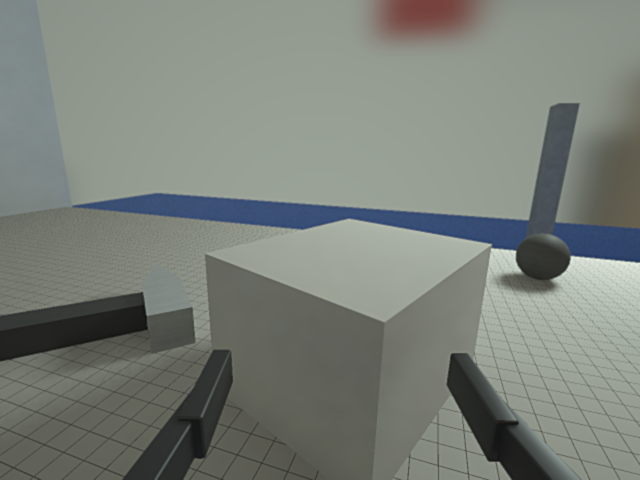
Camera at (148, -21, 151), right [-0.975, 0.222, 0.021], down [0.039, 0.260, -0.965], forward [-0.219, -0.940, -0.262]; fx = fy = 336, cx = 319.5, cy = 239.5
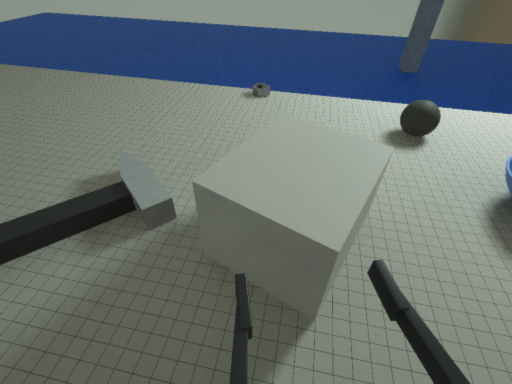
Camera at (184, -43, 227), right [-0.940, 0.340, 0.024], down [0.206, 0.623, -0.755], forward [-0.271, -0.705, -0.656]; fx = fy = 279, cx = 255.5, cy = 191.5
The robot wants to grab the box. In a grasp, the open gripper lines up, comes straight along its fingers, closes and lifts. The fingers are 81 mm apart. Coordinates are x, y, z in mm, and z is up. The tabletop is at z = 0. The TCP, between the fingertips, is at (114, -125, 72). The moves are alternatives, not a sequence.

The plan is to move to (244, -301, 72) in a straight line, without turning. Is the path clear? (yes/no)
no

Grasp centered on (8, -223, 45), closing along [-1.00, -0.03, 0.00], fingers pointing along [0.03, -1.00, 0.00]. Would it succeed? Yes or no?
No
